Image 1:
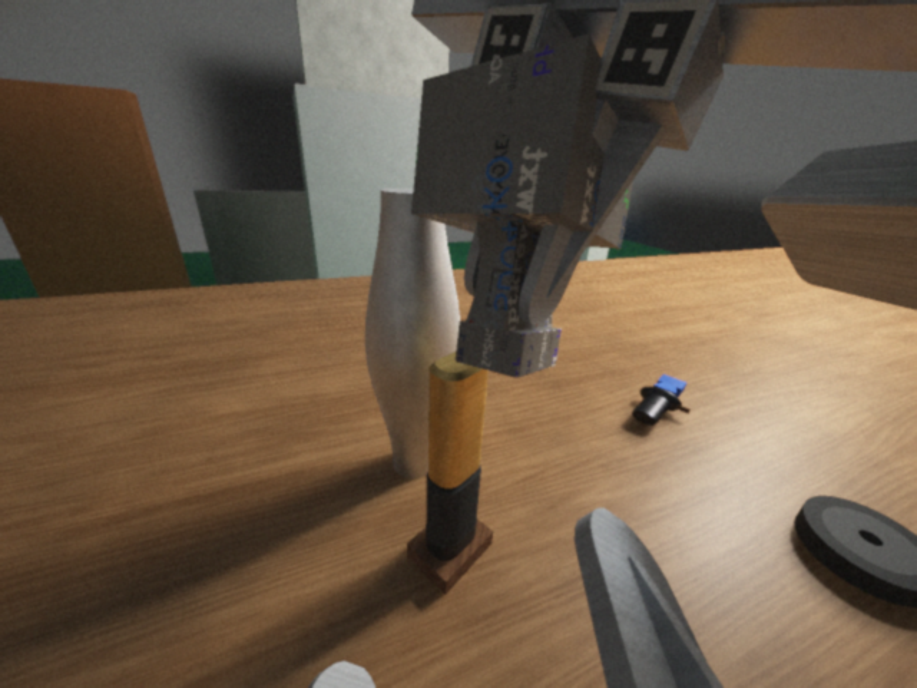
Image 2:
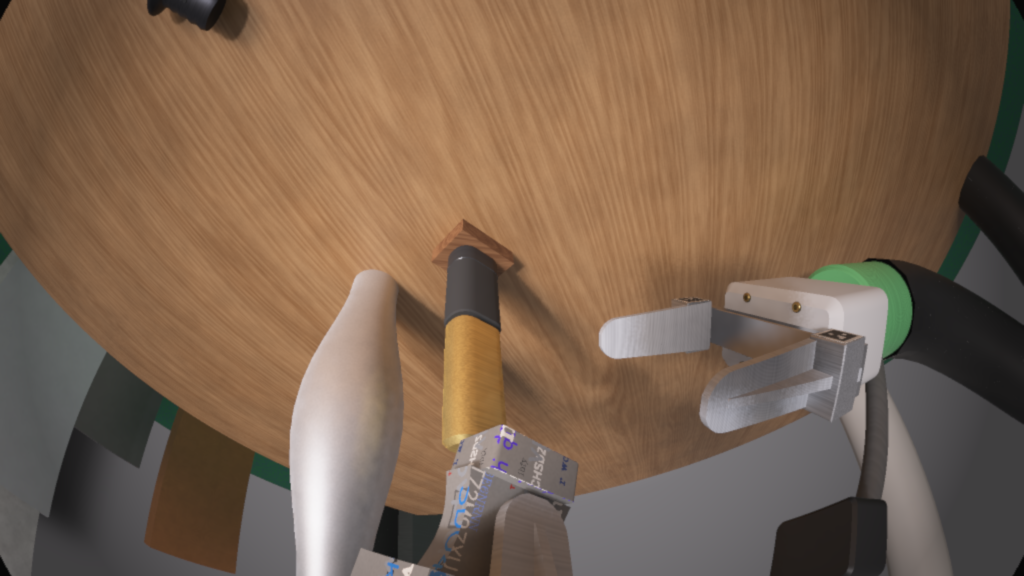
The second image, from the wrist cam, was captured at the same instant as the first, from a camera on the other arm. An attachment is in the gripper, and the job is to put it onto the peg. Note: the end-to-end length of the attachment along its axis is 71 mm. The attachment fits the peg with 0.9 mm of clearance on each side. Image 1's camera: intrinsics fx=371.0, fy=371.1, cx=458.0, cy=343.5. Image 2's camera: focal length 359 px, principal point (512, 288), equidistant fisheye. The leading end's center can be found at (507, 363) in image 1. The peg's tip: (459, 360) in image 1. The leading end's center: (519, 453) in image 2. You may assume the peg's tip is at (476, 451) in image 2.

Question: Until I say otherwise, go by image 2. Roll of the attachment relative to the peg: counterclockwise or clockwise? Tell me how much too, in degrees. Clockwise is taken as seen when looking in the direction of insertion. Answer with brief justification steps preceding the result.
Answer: Across its leading end, its midline runs from (478, 432) to (555, 470)
Matched to the peg, that would run from (481, 431) to (552, 471)
So it's rolled about 5° counterclockwise
Answer: counterclockwise, 5°
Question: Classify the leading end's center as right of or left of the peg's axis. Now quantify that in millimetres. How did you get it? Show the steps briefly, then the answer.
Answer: Leading end at (519, 453), peg at (476, 451)
Gap along the axis ≈ 6.4 mm
Pushed straight on, it lands at (517, 432)
Its miss has a component of 42.3 px right
Scale that way ≈ 3.29 px/mm
Offset = 42.3 / 3.29 = 12.9 mm
Answer: right, 12.9 mm
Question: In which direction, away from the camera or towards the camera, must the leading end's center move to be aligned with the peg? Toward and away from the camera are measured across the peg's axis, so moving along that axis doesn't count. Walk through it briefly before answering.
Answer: Image 2: leading end at (519, 453), peg at (476, 451)
Image 1: leading end at (507, 363), peg at (459, 360)
Let g be the gap along the axis, d the offset away from image 2's camera, and s the offset to the right in image 2
s ≈ 12.9 mm
In image 2 it looks 1.1 mm out along the axis: 0.94 g + 0.33 d - 0.02 s = 1.1
In image 1 it looks 14.6 mm across the axis (right is positive): -1.0 d + 0.04 s = 14.6
Solving: g = 6.4 mm, d = -14.1 mm
Answer: away
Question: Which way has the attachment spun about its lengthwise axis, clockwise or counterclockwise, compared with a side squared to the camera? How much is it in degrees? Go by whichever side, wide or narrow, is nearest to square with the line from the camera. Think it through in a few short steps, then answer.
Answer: Across its leading end, its midline runs from (478, 432) to (555, 470)
Square to the camera, that would run from (470, 442) to (568, 462)
So it's rolled about 35° clockwise
Answer: clockwise, 35°
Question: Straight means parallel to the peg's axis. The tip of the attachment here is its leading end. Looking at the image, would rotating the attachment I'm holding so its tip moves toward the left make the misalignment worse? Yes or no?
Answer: No
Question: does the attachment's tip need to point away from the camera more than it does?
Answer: no
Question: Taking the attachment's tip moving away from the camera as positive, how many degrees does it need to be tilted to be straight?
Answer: -5°
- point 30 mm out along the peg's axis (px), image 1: (464, 274)
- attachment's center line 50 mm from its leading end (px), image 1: (531, 192)
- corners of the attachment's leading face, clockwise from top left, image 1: (452, 361), (500, 352), (556, 365), (517, 378)
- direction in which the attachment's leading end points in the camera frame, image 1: [-0.11, 0.98, 0.17]
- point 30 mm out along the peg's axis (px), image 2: (480, 542)
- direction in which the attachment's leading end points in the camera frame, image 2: [0.20, -0.63, 0.75]
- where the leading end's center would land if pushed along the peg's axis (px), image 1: (505, 381)
